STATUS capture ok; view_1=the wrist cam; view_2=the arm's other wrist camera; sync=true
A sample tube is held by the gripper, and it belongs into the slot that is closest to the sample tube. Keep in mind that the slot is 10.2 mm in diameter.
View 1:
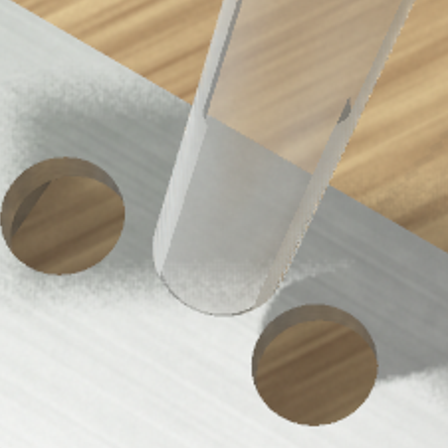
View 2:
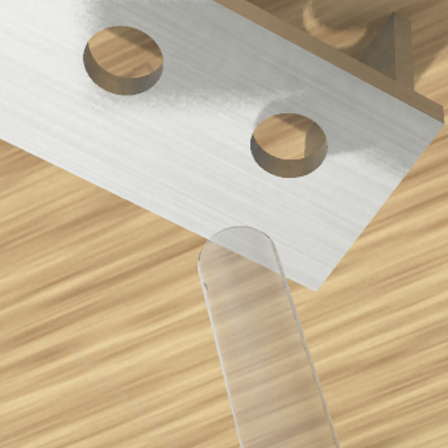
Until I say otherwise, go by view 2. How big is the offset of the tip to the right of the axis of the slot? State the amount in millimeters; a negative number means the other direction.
-5.1
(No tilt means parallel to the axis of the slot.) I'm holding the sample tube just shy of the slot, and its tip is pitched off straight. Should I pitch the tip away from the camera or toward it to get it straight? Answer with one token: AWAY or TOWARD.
TOWARD
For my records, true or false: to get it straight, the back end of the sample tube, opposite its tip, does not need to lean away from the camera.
False
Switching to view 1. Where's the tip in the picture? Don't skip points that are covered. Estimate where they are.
[219, 256]
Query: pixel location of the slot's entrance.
[314, 364]
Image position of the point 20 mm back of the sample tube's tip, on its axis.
[261, 146]
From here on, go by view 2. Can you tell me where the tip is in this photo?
[236, 256]
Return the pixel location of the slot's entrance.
[288, 146]
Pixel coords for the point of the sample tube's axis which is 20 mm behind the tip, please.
[266, 364]
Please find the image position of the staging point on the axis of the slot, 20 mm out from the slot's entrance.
[282, 237]
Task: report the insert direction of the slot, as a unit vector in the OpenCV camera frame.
[0.00, -0.52, 0.85]
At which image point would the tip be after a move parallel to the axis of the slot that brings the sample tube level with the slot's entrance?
[249, 141]
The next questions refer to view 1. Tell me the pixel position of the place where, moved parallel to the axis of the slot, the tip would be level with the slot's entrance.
[251, 356]
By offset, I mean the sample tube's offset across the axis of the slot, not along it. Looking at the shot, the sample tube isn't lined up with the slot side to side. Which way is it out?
Left
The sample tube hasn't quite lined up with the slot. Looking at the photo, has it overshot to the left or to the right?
It has overshot to the left.
